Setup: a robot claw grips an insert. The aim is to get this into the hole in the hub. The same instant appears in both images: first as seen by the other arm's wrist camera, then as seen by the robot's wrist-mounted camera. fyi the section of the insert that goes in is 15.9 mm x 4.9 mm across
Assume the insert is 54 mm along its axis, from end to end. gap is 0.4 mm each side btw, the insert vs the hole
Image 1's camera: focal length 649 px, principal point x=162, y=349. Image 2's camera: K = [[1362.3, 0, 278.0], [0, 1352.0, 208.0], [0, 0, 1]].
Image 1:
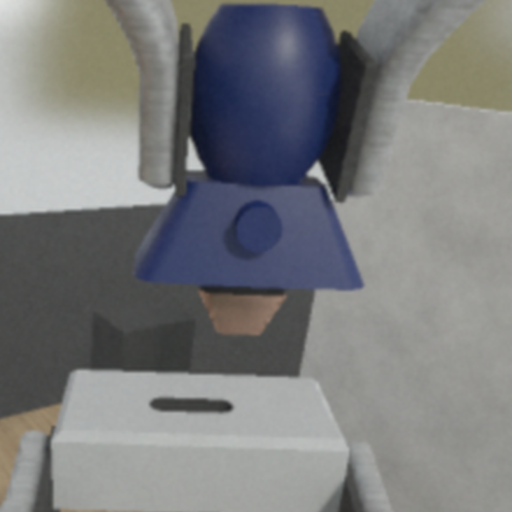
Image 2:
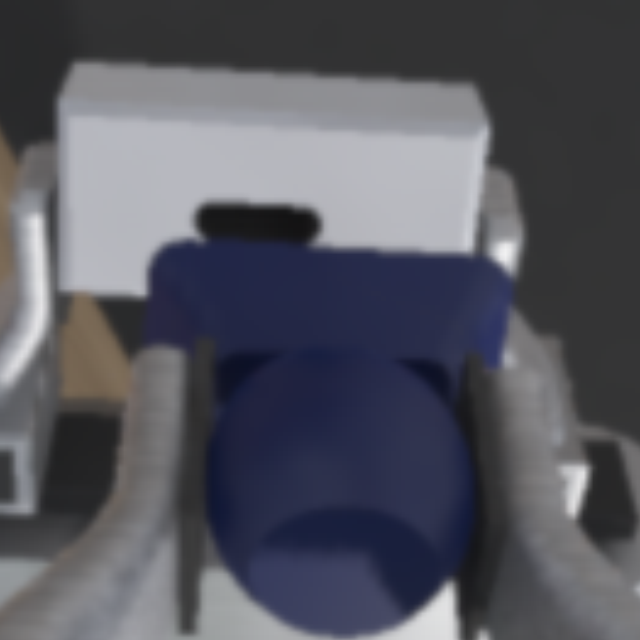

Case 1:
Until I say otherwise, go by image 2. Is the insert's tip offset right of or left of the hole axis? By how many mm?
8 mm right
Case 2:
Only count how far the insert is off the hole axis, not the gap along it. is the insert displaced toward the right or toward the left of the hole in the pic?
toward the right
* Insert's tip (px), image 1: x=238, y=331
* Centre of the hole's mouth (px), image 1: x=191, y=405
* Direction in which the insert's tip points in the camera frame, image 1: [-0.04, 0.91, 0.42]
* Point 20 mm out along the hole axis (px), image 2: x=254, y=294
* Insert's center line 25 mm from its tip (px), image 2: x=330, y=389
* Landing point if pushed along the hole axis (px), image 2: x=319, y=223
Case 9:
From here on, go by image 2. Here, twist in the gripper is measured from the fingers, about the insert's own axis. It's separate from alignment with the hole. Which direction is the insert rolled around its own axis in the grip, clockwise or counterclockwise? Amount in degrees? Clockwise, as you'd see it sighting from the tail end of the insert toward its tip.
0°
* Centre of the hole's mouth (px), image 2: x=257, y=223
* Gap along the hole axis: 16 mm
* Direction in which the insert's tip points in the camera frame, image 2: [0.00, -0.40, 0.91]
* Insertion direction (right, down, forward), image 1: [-0.04, 0.91, 0.42]
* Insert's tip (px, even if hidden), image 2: x=322, y=278
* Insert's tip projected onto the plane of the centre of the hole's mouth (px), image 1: x=231, y=405
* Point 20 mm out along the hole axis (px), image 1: x=197, y=310
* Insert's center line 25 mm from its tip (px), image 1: x=252, y=197
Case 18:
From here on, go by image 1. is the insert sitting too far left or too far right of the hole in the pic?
too far right
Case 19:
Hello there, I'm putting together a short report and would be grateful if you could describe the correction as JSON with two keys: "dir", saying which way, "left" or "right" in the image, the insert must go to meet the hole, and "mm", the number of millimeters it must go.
{"dir": "left", "mm": 8}
